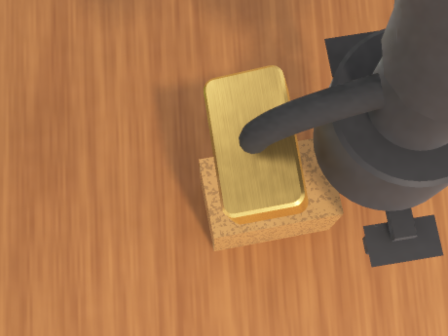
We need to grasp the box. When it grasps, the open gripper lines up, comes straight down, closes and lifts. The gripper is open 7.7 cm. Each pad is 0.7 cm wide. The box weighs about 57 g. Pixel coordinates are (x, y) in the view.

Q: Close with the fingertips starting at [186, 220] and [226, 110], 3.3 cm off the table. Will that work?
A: No.
